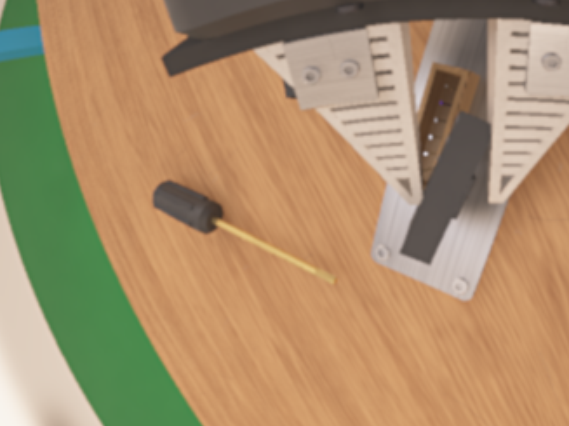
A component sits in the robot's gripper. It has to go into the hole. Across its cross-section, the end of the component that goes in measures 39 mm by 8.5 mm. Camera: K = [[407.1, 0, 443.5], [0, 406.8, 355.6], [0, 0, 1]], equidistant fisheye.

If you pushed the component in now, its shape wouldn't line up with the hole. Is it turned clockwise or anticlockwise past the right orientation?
It's turned clockwise past it.
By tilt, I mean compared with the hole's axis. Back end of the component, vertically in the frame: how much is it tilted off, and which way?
8°, down
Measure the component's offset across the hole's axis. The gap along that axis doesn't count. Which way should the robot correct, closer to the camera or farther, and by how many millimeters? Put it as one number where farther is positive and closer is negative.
+7.0 mm
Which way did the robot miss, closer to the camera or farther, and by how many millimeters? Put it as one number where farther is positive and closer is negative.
-7.0 mm
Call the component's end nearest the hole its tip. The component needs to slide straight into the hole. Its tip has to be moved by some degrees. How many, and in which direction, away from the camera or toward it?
19 degrees, toward the camera.
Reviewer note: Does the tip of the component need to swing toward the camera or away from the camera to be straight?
The tip needs to swing 19° toward the camera.
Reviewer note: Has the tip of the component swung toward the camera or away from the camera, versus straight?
The tip has swung 19° away from the camera.
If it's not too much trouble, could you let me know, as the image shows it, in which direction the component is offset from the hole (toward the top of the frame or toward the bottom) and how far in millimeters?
Toward the bottom of the frame, 14.6 mm
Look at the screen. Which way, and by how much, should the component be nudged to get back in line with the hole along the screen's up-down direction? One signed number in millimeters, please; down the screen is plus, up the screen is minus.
-14.6 mm
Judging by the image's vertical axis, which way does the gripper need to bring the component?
Up
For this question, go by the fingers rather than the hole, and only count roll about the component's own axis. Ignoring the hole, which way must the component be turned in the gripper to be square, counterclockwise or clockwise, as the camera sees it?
It must be turned counterclockwise in the gripper.
